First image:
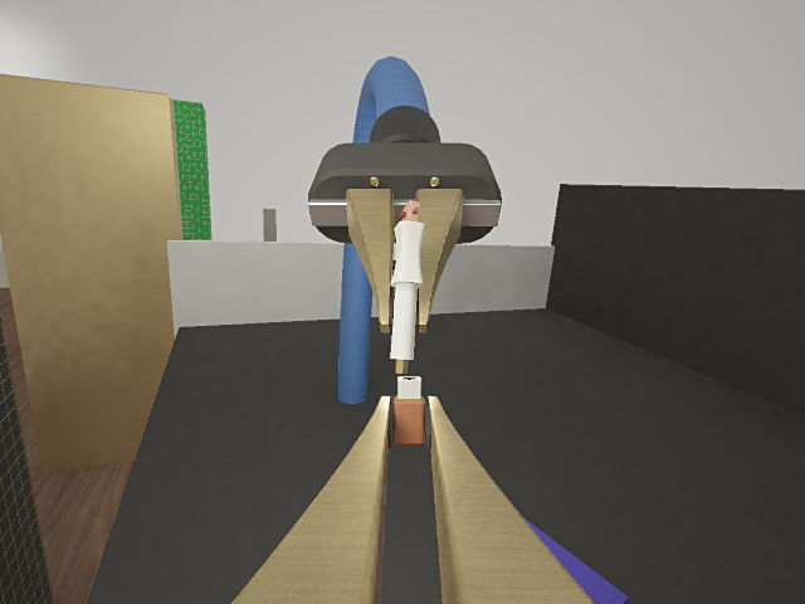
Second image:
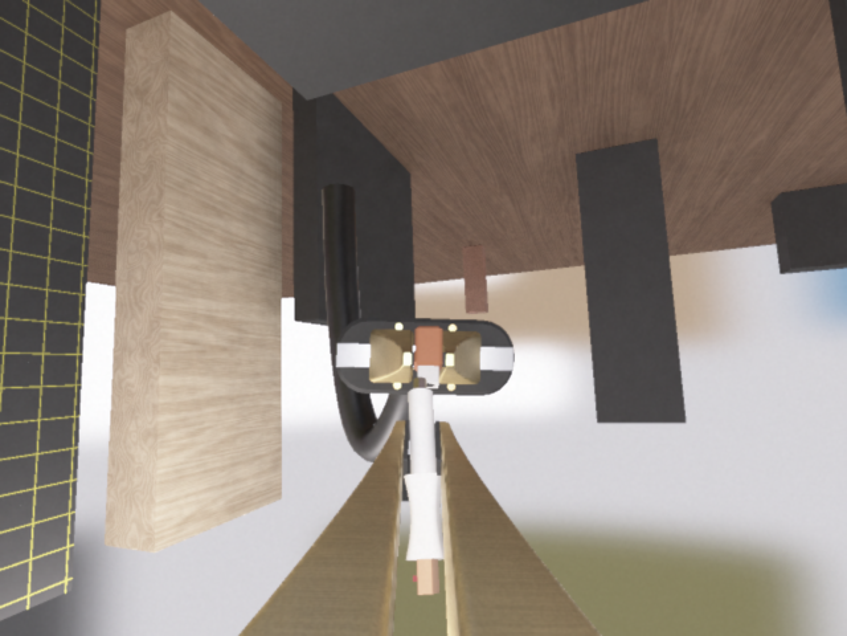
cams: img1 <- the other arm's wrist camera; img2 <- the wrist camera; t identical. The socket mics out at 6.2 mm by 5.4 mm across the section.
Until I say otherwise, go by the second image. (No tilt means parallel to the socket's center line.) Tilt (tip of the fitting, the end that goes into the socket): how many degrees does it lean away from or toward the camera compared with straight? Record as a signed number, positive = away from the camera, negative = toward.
7°

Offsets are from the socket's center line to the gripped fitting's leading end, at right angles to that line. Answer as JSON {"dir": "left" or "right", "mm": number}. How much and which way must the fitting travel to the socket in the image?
{"dir": "right", "mm": 3.1}

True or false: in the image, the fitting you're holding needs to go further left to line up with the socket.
False

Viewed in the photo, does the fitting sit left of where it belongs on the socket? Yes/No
Yes

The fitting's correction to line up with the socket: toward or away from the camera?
Away

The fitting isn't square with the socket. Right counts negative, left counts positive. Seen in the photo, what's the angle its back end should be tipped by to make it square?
4°

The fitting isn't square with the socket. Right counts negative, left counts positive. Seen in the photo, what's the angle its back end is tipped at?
-4°

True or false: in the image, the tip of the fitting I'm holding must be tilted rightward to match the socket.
True
